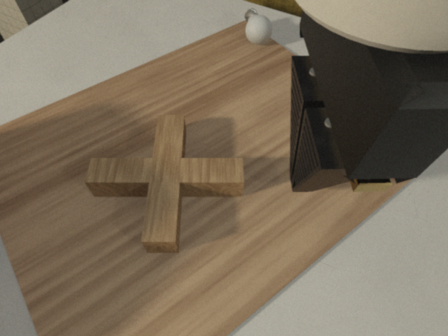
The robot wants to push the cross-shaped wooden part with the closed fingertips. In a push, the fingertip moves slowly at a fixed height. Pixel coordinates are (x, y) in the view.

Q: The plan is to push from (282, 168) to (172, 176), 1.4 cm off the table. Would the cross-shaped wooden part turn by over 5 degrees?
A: No
